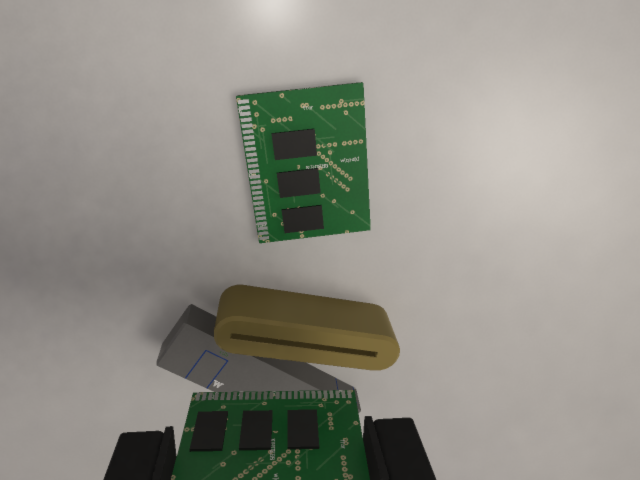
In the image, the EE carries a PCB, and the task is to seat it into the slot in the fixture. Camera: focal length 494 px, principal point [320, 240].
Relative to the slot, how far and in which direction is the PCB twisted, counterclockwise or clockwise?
It's twisted 11° counterclockwise.
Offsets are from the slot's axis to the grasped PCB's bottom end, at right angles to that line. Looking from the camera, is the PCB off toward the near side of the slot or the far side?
Far side
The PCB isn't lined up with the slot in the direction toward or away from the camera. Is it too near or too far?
Too far
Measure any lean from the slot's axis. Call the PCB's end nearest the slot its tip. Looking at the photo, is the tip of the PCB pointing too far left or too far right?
It's pointing too far right.
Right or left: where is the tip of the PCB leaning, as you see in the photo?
right
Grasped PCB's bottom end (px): [274, 392]
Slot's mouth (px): [305, 345]
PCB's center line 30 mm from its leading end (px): [271, 466]
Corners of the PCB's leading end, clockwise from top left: [195, 391], [352, 389], [352, 393], [195, 395]
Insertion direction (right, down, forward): [-0.09, -0.42, 0.90]
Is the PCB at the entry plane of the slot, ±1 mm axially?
No
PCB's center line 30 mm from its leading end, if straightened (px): [275, 467]
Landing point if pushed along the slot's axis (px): [274, 358]
